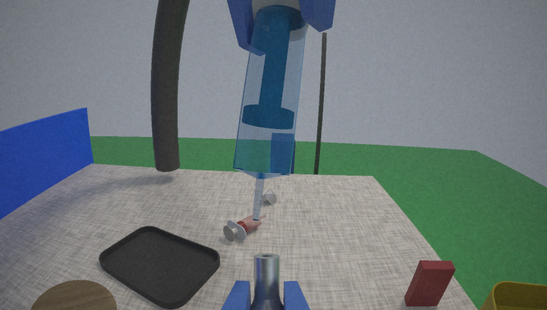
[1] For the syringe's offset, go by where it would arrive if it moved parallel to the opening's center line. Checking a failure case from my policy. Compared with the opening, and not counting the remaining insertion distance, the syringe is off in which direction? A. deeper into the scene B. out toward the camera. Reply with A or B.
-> B

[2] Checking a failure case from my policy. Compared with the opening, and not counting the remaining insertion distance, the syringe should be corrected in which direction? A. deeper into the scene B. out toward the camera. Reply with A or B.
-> A

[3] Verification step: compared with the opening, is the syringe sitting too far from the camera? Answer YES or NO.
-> NO

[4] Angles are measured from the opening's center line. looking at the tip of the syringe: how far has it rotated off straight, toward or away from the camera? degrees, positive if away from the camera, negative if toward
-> +9°

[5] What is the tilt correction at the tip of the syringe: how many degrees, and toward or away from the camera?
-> 9° toward the camera

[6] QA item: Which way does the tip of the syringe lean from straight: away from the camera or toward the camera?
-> The tip leans 9° away from the camera.

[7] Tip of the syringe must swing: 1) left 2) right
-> 2

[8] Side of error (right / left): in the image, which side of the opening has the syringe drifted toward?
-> Left
